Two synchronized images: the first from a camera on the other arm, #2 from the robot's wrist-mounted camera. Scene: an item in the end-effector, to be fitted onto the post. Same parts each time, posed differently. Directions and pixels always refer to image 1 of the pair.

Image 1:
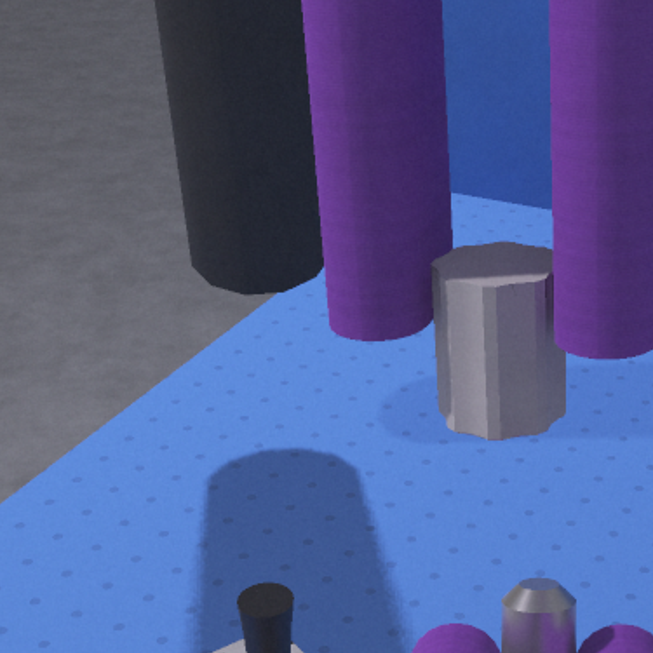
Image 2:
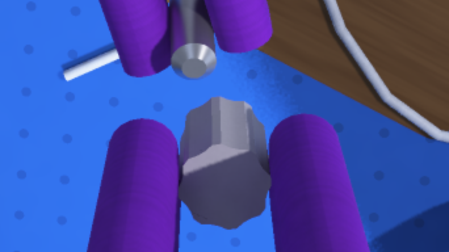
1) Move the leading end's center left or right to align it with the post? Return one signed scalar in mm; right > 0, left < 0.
4.2

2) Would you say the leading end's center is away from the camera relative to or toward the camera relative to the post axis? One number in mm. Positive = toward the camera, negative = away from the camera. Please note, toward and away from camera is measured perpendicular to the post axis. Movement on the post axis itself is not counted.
-0.3

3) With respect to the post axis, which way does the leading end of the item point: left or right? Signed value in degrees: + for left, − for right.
-1

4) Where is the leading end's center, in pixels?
[502, 412]

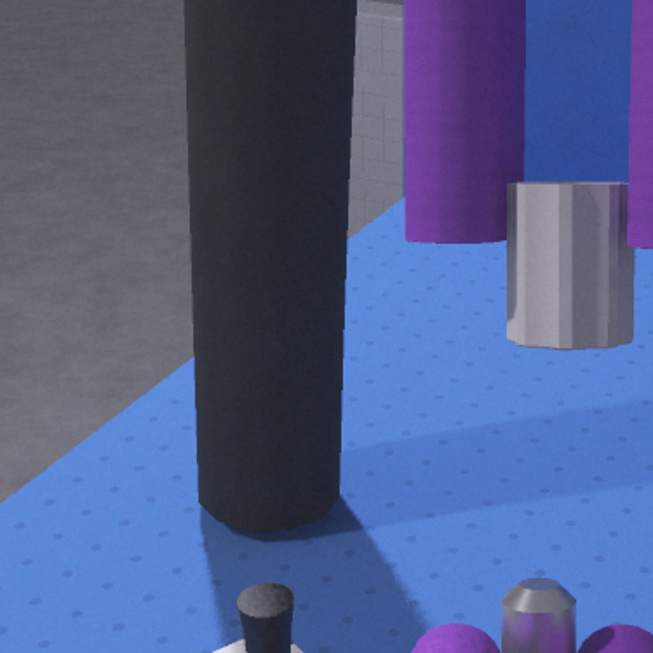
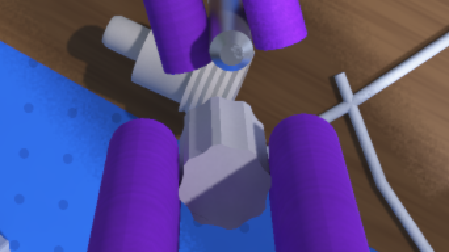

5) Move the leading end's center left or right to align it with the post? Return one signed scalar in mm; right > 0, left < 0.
-3.5

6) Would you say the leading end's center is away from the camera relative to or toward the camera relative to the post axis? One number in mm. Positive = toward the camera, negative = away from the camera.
-2.8

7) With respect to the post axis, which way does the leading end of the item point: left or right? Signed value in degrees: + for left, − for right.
0

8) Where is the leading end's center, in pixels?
[570, 341]

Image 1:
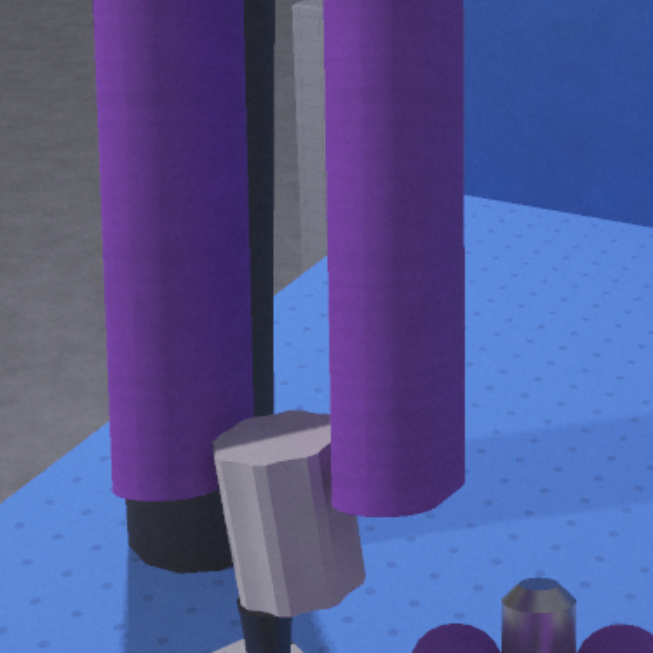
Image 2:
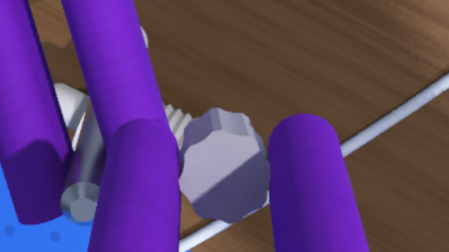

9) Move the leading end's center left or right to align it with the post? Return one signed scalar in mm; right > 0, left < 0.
27.1

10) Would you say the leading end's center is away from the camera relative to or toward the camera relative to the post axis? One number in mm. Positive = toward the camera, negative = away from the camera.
3.2

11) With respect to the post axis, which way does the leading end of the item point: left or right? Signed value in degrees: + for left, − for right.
-6

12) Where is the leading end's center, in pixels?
[301, 584]

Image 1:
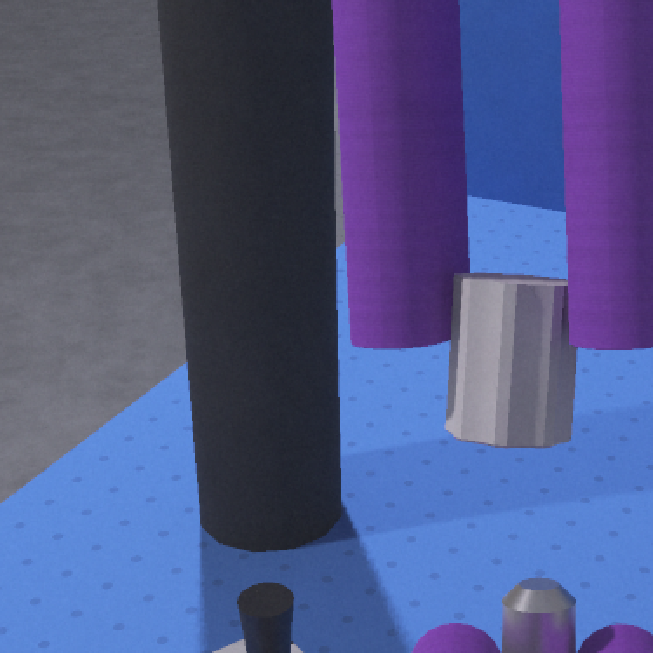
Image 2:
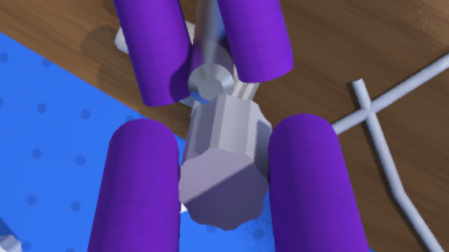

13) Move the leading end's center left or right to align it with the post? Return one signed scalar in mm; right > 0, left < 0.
3.6

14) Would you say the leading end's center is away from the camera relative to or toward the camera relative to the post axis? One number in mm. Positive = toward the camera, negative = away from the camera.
-1.0

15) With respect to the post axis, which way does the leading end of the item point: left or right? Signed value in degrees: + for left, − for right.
4

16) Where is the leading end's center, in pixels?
[508, 436]
